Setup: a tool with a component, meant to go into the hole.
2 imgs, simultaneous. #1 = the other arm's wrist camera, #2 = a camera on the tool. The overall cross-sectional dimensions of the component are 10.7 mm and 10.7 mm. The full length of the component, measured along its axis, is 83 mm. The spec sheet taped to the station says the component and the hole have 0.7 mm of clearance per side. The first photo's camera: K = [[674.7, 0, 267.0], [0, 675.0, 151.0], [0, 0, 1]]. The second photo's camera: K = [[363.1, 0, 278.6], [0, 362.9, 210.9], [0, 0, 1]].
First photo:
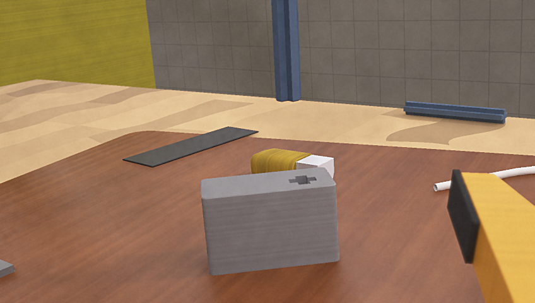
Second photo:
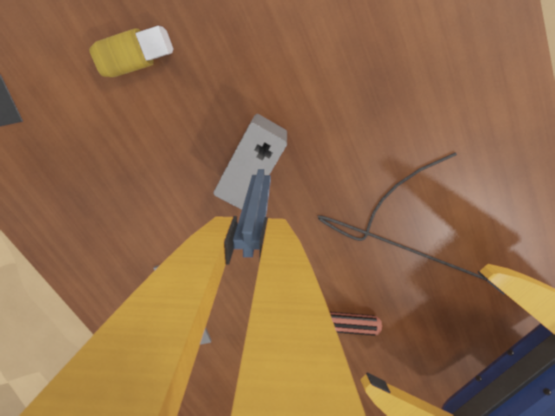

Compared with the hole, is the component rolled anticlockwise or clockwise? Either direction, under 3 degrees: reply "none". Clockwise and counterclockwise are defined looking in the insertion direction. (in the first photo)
anticlockwise

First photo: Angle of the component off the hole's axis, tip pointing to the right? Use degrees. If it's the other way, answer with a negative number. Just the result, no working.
-1.3

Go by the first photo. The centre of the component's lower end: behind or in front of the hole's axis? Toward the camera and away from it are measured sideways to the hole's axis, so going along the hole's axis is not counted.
in front

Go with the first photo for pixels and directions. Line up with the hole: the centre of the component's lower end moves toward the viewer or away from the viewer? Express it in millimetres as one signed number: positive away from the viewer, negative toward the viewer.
+4.3

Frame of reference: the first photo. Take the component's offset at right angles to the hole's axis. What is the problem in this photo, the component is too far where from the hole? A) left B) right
A

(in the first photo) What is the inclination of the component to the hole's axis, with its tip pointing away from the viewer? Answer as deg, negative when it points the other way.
-0.2

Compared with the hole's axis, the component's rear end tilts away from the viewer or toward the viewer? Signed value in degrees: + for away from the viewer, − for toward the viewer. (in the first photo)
+0.2
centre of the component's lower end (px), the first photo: [288, 99]
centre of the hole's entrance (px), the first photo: [302, 179]
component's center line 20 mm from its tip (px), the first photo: [286, 52]
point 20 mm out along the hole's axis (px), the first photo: [299, 136]
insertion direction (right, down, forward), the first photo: [0.07, 0.96, 0.27]
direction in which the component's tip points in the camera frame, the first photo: [0.05, 0.96, 0.27]
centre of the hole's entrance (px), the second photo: [263, 151]
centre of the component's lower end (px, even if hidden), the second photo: [261, 177]
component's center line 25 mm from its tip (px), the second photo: [258, 192]
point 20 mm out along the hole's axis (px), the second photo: [261, 159]
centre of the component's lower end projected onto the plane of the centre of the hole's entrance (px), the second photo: [265, 159]
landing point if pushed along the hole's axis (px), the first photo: [294, 183]

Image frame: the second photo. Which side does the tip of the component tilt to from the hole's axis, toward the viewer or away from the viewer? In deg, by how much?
1.3 degrees away

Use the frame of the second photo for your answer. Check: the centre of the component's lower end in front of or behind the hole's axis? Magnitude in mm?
5.1 mm behind
